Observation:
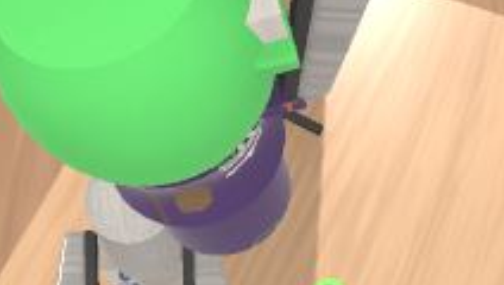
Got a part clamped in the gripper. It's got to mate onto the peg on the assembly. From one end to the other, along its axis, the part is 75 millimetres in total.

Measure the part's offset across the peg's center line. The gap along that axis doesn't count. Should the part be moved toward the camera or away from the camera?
away from the camera

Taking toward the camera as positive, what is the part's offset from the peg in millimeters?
7.0 mm

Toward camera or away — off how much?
7.0 mm toward the camera.

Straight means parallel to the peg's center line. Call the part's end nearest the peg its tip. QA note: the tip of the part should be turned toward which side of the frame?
Left

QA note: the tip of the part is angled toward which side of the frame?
Right

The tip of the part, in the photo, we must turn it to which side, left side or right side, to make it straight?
left

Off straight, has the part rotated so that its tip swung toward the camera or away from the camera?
Toward the camera

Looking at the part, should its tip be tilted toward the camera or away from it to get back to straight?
away

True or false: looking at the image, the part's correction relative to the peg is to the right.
False

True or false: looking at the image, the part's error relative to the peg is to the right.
True

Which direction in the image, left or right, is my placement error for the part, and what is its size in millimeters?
Right, 18.0 mm
